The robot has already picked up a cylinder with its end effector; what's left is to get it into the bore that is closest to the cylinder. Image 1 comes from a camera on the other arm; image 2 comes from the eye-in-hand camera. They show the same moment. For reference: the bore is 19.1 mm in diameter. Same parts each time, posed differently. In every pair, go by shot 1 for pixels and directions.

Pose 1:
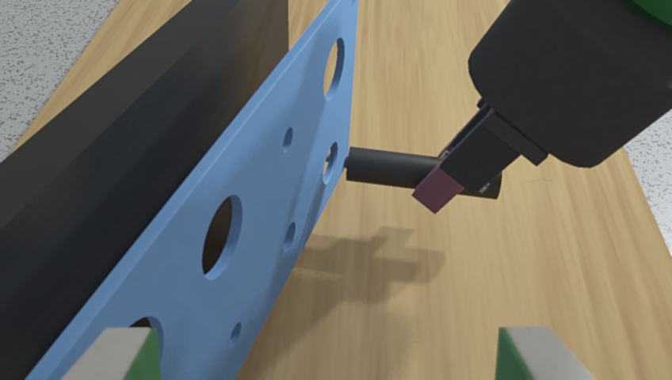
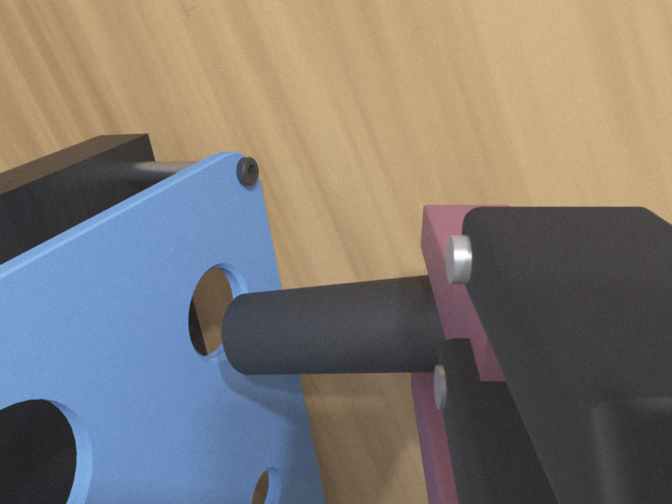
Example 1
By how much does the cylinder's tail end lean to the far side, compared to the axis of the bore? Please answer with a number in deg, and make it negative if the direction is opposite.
8

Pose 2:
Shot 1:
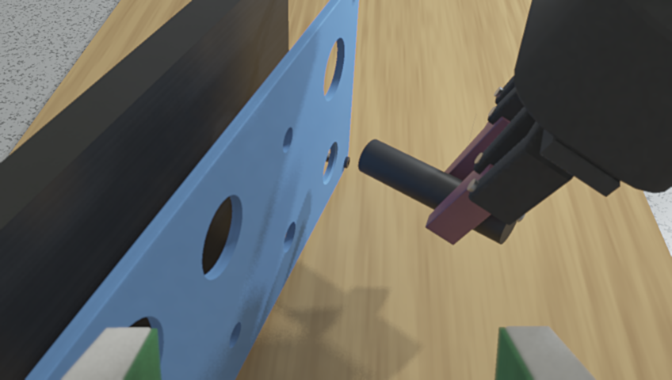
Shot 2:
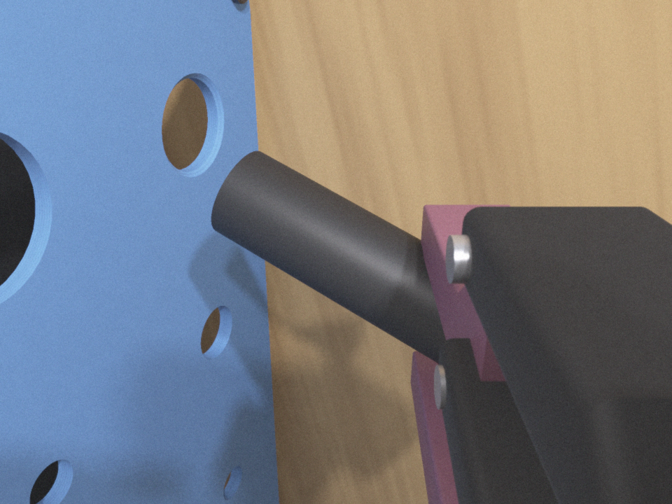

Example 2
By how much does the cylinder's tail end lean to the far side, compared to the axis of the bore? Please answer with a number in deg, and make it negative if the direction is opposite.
-16

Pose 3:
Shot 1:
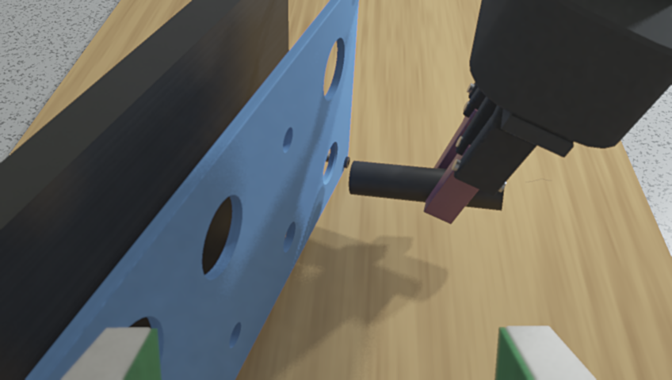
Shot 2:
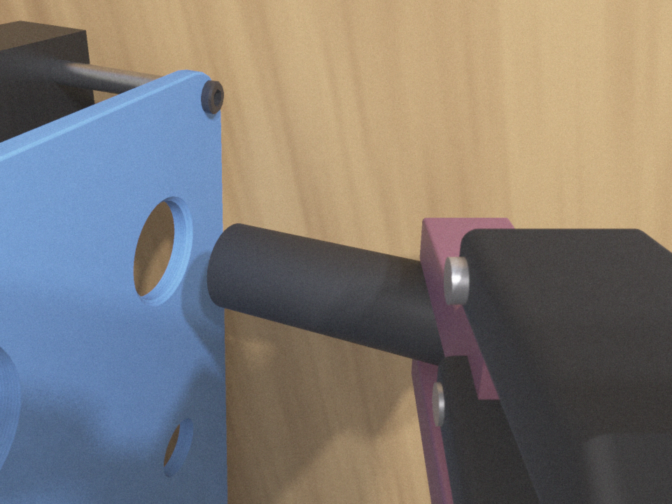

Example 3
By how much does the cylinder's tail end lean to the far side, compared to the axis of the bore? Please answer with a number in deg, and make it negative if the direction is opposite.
-2
